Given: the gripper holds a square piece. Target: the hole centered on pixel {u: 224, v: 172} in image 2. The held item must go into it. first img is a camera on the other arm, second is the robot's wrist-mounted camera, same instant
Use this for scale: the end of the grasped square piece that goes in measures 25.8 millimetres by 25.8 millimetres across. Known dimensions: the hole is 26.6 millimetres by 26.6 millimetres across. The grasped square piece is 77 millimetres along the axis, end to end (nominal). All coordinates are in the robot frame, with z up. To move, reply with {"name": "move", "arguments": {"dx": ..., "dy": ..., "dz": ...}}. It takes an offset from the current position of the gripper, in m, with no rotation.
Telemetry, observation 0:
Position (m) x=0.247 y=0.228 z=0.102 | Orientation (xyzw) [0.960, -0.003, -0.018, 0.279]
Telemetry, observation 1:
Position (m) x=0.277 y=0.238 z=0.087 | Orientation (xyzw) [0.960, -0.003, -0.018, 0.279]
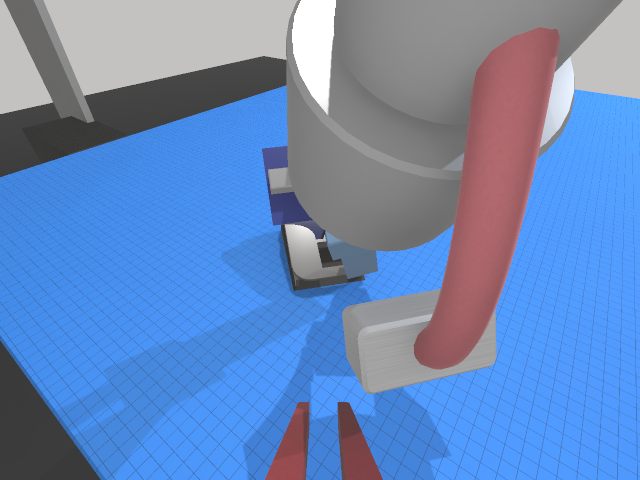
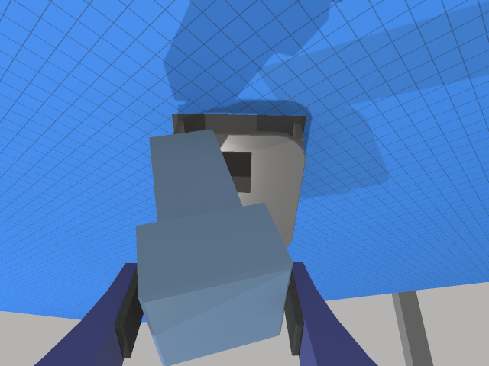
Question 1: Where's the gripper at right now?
x=0.277 y=0.238 z=0.087
